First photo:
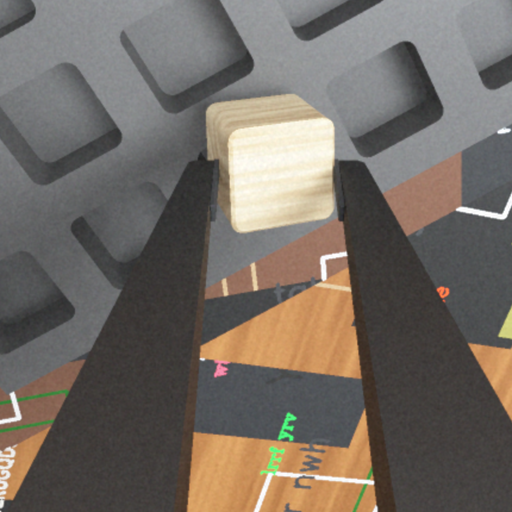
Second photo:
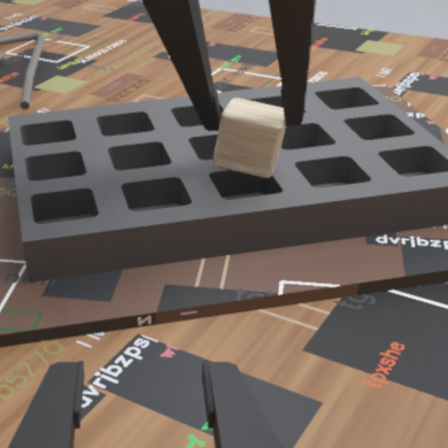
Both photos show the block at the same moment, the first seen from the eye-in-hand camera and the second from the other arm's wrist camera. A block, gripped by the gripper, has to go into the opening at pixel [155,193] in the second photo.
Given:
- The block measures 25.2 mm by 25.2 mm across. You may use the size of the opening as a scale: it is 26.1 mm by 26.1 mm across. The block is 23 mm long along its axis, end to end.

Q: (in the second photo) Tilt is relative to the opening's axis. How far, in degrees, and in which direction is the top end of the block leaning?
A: 10° to the right

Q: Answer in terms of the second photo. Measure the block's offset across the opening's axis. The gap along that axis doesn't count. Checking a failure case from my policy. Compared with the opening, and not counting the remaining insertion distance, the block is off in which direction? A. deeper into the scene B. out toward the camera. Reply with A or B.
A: A

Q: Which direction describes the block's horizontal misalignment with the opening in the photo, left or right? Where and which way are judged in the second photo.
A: Right

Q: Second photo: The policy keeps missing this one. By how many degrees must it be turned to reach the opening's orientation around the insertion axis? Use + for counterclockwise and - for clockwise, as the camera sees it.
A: 27°

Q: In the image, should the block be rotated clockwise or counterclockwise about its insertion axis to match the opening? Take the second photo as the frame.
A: counterclockwise

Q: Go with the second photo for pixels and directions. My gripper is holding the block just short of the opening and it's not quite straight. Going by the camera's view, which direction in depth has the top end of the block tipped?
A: Away from the camera
